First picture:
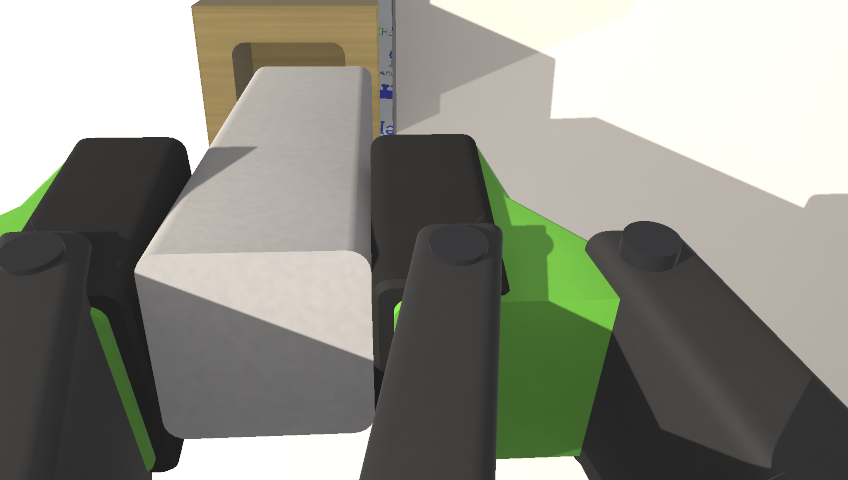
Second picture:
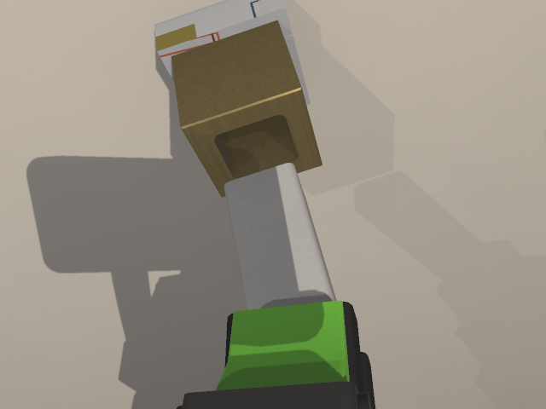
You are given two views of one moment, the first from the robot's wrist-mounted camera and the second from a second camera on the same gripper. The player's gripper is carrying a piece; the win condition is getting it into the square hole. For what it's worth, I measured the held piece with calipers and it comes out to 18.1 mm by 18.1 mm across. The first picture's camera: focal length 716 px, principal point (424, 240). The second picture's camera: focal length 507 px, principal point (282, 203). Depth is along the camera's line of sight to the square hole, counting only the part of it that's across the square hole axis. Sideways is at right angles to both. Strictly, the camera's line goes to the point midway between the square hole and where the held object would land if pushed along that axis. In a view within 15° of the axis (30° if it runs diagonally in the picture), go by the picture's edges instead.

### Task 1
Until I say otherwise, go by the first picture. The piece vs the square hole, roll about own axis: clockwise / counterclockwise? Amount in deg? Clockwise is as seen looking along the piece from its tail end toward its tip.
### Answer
0 degrees

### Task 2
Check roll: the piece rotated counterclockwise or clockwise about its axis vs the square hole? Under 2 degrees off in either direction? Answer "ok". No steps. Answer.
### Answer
ok

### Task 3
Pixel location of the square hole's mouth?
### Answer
(291, 98)

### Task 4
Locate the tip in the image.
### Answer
(315, 123)

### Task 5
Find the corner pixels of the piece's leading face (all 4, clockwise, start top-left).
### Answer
(253, 66), (371, 66), (373, 175), (263, 176)

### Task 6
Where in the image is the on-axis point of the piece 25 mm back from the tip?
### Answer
(302, 181)

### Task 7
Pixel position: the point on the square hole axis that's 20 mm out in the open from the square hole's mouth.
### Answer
(278, 134)

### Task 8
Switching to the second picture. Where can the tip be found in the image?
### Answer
(266, 193)

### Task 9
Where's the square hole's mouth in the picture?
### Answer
(257, 148)

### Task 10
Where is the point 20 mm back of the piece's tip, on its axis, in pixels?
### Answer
(282, 259)

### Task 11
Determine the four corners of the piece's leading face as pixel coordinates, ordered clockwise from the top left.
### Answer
(221, 183), (292, 160), (307, 201), (243, 222)

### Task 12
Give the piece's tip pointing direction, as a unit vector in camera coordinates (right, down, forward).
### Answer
[-0.21, -0.78, 0.59]

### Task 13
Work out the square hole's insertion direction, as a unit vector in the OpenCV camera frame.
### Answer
[-0.21, -0.78, 0.59]

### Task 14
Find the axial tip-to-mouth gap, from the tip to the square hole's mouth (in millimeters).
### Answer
11.1 mm

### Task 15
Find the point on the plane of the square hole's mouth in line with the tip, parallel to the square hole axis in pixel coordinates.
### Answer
(258, 161)

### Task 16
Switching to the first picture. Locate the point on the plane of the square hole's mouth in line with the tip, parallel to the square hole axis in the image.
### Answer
(320, 104)
